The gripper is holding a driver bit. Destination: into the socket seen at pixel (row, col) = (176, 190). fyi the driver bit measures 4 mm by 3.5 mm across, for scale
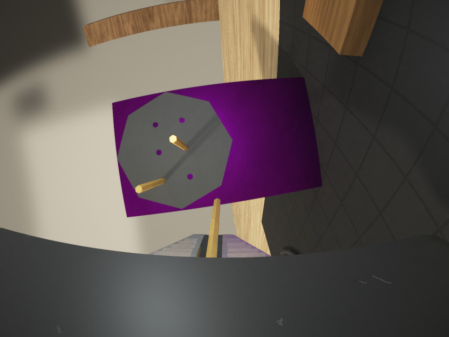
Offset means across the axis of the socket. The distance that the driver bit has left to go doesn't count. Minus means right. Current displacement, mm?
-18.6 mm

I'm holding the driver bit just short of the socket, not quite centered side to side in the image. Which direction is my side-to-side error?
Rightward.

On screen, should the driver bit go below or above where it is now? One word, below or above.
above

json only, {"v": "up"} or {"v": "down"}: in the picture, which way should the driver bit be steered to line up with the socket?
{"v": "up"}

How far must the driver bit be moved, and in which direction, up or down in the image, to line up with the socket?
12.2 mm up

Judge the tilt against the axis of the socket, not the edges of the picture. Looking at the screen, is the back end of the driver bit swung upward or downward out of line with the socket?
downward

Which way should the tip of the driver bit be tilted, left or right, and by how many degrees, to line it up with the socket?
Left, 4 degrees

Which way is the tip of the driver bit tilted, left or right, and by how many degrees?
Right, 4 degrees
